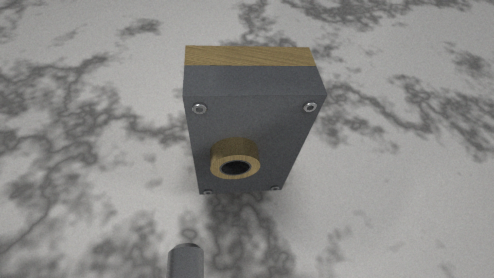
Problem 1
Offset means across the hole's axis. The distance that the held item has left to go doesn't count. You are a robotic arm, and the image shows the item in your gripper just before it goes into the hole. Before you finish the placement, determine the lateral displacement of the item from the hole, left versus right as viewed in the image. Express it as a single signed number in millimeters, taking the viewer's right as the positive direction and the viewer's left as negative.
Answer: -20 mm
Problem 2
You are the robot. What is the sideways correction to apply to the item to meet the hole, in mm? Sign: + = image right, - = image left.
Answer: +20 mm
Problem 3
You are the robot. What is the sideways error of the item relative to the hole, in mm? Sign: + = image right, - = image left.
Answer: -20 mm
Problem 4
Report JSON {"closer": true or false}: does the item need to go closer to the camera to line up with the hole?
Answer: {"closer": false}
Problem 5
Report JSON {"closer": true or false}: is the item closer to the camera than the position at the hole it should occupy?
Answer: {"closer": true}
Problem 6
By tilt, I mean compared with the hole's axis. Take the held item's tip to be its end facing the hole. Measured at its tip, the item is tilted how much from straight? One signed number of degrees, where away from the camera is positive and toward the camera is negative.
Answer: +8°
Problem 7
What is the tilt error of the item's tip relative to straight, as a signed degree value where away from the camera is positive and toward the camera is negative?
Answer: +8°
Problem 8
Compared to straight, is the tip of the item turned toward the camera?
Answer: No
